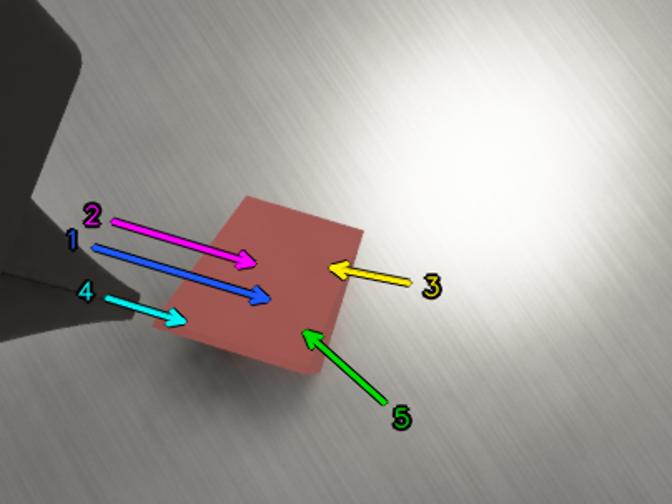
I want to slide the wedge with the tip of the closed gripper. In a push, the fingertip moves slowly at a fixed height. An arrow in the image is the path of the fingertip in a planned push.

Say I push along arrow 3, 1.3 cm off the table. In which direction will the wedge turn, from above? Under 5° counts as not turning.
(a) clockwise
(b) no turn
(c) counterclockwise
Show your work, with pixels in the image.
The push goes from (408, 282) to (332, 267).
In the image, it goes mostly left.
The center of mass is at (268, 299).
The push's line passes above the center of mass.
Pushing left, above the center of mass, turns it counterclockwise.
Answer: c
